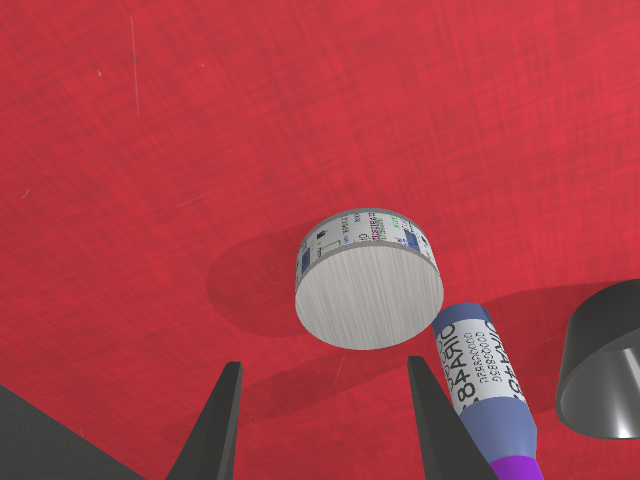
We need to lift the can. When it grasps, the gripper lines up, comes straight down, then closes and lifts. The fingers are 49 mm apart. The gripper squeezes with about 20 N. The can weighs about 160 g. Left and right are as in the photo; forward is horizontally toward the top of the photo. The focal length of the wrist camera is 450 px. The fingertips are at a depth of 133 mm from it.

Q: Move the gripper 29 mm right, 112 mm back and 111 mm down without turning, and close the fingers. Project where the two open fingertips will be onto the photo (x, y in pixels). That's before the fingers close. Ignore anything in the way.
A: (325, 325) and (401, 323)

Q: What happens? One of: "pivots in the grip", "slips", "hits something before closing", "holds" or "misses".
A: hits something before closing

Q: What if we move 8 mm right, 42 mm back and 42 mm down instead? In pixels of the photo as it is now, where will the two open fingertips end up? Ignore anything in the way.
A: (283, 342) and (398, 338)

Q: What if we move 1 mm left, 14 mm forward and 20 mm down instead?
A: (241, 283) and (399, 278)
